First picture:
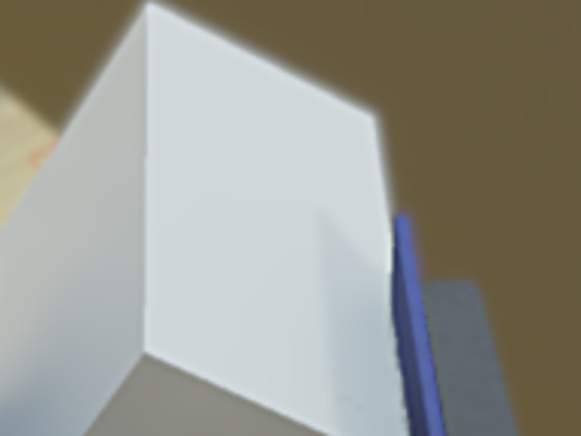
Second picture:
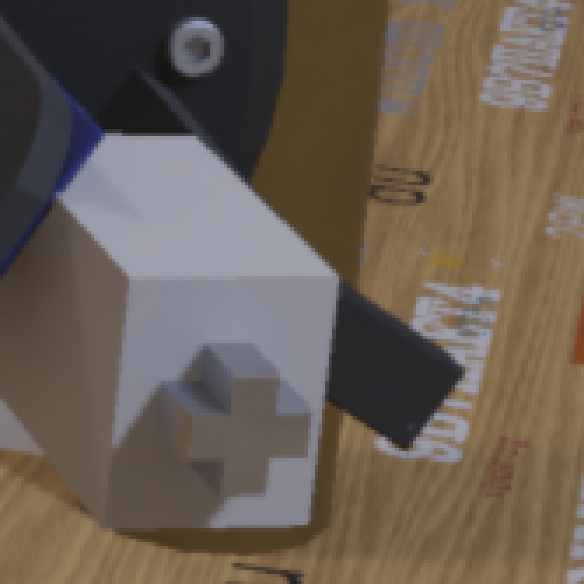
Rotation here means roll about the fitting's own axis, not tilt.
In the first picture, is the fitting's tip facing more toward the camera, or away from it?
away
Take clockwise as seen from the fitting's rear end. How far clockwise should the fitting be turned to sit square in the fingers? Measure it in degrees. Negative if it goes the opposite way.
-32
